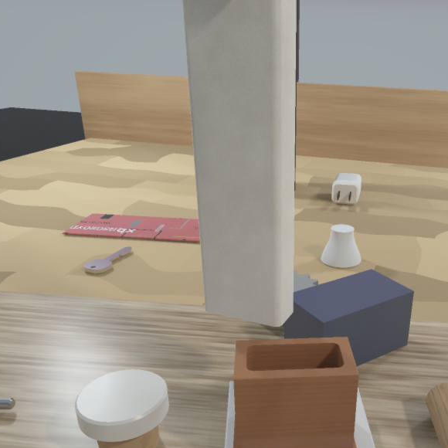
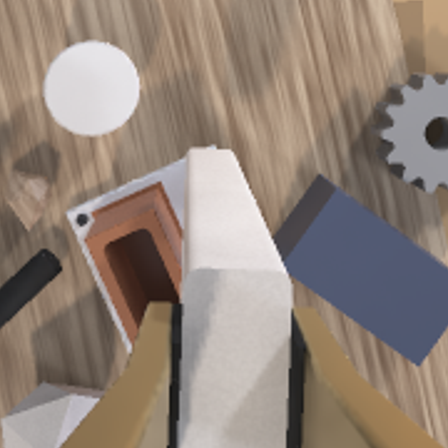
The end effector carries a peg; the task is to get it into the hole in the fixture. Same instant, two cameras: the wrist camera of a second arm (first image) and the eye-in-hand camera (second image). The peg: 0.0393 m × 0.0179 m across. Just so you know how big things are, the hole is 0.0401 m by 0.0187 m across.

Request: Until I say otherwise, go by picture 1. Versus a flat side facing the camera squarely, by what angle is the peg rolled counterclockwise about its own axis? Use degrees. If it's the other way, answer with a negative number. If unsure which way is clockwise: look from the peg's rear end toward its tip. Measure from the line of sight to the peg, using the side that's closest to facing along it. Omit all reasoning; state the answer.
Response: -28.0
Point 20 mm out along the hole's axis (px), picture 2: [143, 304]
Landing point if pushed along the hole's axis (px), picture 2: [208, 200]
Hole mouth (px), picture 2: [146, 285]
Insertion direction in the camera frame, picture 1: [-0.03, 0.90, 0.43]

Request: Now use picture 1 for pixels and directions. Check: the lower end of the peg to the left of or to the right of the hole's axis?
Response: Left

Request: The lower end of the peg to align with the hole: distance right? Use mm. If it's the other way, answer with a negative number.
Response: +20
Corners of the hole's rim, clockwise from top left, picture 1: [246, 345], [338, 342], [345, 367], [245, 371]
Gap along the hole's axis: 4 mm

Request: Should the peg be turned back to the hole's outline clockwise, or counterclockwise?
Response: counterclockwise

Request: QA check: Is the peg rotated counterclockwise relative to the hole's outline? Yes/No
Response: No
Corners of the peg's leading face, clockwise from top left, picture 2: [186, 147], [235, 149], [230, 257], [181, 255]
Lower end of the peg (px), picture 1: [249, 310]
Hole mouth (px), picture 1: [294, 356]
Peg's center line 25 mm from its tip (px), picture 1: [247, 261]
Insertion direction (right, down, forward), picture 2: [-0.02, 0.00, 1.00]
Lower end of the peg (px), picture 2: [208, 202]

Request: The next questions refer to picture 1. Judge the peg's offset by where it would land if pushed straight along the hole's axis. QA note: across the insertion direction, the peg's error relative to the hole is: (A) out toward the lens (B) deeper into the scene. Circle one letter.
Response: B
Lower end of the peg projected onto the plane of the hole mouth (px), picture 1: [249, 317]

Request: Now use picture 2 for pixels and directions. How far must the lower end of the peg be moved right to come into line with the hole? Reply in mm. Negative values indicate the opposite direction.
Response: -23
